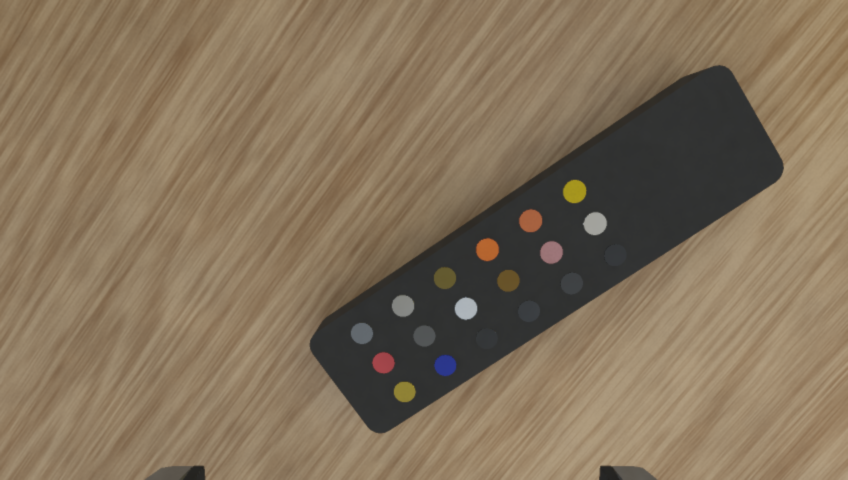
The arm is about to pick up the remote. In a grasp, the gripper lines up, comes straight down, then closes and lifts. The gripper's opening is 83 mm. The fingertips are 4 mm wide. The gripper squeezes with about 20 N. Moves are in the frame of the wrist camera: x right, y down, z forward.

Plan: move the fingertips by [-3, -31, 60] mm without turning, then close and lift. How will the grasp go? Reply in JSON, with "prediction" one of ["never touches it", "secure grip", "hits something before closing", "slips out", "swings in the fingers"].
{"prediction": "hits something before closing"}

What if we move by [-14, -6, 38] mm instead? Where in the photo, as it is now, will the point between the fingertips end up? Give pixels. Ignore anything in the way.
[361, 390]
